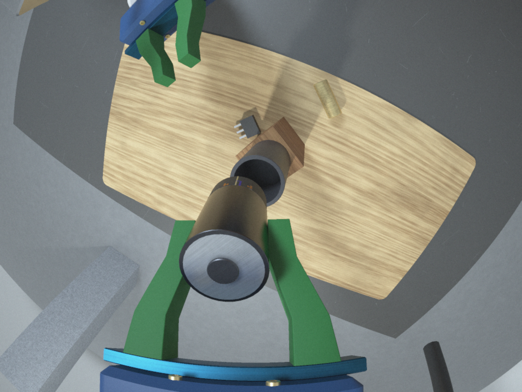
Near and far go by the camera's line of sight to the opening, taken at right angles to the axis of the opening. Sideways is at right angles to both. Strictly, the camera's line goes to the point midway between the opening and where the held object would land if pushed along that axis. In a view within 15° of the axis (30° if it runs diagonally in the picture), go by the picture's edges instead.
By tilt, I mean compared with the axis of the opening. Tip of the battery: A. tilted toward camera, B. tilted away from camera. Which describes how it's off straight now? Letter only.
B
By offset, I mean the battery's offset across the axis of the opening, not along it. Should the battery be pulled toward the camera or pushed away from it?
pulled
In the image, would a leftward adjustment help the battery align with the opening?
No
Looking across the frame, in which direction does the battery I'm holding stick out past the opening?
To the left.
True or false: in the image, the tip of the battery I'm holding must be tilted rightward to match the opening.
True
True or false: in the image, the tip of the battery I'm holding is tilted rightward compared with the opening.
False
